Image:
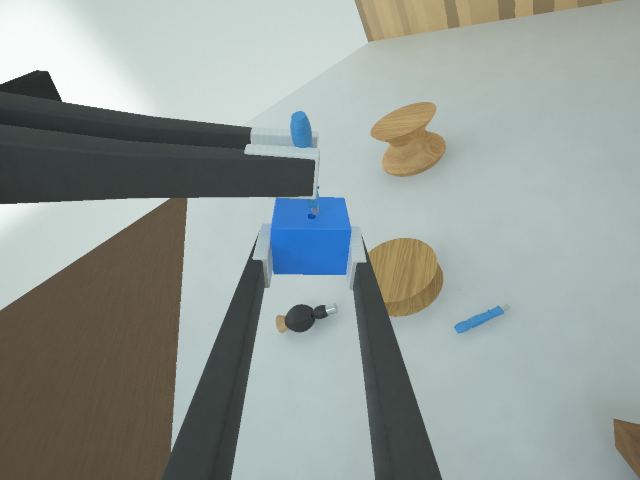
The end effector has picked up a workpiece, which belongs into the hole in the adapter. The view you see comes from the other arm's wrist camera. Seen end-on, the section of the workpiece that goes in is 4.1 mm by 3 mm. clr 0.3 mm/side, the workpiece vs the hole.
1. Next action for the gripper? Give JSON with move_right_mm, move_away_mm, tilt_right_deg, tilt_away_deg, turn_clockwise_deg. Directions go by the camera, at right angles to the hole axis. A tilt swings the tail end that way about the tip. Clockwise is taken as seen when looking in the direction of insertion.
{"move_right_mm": -1.7, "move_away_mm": -1.2, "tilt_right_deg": 9, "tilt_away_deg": 16, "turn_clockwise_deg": -12}
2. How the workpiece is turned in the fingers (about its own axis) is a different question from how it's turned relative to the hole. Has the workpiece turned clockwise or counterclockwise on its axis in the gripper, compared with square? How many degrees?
Unclear from this view: probably between 26° clockwise and 23° counterclockwise. A closer look or another angle would help.
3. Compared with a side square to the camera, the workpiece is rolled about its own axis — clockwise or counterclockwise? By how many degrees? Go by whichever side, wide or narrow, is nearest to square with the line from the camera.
Can't tell exactly from this view: somewhere between 58° clockwise and 9° clockwise. A closer look or another angle would help.
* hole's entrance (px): (311,216)
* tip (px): (315,212)
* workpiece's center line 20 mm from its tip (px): (309,177)
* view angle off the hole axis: 58°
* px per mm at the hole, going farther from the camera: 1.2
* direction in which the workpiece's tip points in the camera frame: [0.11, 0.61, 0.79]
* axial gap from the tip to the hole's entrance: 1.6 mm
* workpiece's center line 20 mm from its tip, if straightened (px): (317,169)
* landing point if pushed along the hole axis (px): (315,215)
